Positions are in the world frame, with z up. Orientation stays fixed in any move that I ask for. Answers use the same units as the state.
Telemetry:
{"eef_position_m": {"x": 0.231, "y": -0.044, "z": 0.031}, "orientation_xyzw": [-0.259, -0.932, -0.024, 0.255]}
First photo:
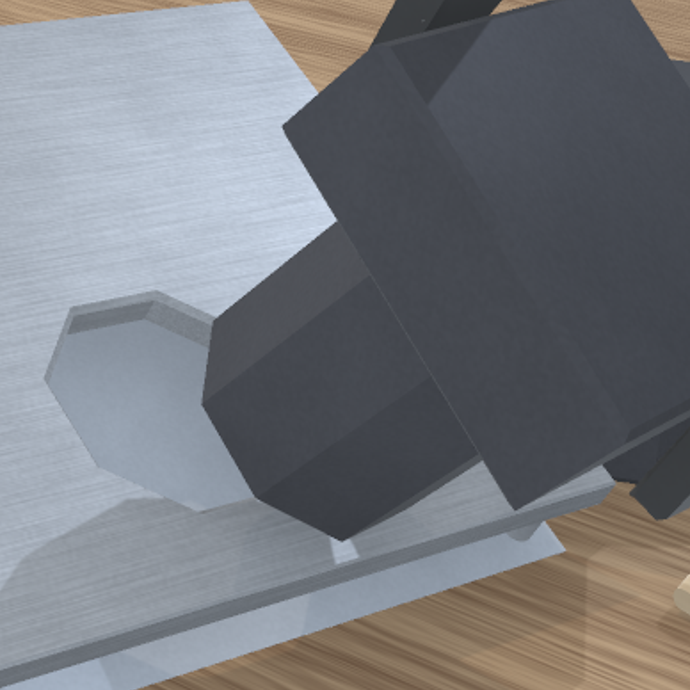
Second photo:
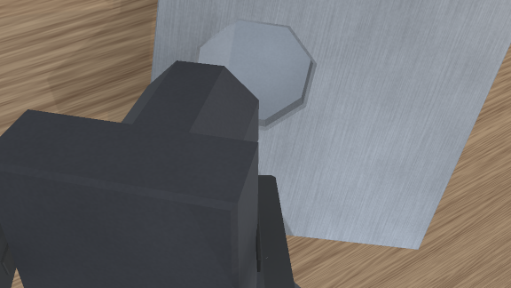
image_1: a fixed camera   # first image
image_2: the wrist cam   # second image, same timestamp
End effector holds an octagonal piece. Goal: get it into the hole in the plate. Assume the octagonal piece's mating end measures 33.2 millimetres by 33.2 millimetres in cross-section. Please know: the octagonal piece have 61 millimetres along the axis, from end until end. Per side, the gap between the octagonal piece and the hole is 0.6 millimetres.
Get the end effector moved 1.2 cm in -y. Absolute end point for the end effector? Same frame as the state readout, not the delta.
{"x": 0.231, "y": -0.056, "z": 0.031}
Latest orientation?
[-0.259, -0.932, -0.024, 0.255]
